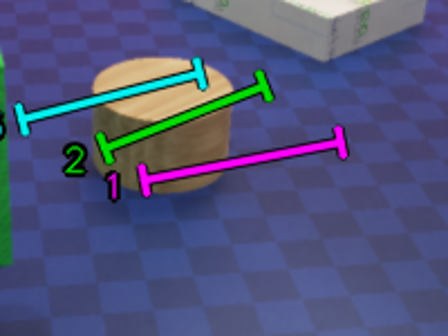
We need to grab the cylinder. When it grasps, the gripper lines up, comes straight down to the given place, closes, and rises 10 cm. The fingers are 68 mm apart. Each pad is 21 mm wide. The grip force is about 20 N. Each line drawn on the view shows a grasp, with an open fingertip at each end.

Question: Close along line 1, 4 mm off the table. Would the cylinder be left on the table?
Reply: Yes
